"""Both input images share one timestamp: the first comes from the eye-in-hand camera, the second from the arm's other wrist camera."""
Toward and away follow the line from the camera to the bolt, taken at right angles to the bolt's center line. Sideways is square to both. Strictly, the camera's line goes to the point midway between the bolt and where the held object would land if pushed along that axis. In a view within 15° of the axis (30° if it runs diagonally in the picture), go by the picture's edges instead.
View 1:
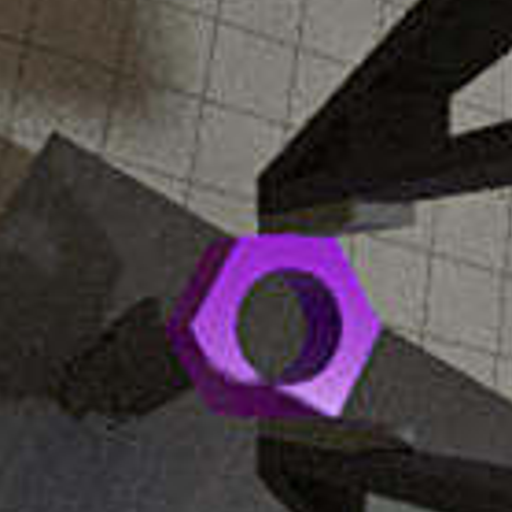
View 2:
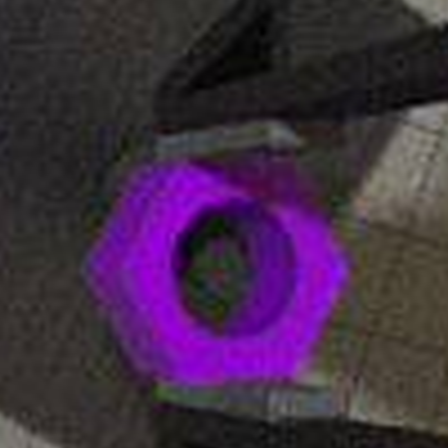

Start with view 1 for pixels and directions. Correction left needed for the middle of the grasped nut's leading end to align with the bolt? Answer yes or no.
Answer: Yes

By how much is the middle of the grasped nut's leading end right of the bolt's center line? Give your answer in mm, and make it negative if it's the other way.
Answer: 8.5

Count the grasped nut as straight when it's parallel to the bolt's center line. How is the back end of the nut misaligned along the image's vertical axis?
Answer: Tilted down
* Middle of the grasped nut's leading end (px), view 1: (254, 326)
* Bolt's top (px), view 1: (166, 343)
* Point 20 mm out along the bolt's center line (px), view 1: (225, 299)
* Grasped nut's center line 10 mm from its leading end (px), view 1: (288, 326)
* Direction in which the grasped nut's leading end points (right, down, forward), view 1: [-0.41, 0.00, 0.91]
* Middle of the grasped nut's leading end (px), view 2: (190, 268)
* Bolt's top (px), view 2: (247, 249)
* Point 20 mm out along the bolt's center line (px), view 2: (338, 299)
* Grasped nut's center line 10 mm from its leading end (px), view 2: (234, 268)
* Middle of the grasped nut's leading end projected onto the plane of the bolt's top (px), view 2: (167, 254)
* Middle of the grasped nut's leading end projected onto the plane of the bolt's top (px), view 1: (236, 338)

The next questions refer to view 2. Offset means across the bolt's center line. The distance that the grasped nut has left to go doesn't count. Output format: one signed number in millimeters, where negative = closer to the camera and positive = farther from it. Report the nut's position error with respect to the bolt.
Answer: -7.4

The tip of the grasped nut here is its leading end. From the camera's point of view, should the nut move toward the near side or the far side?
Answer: Toward the far side.
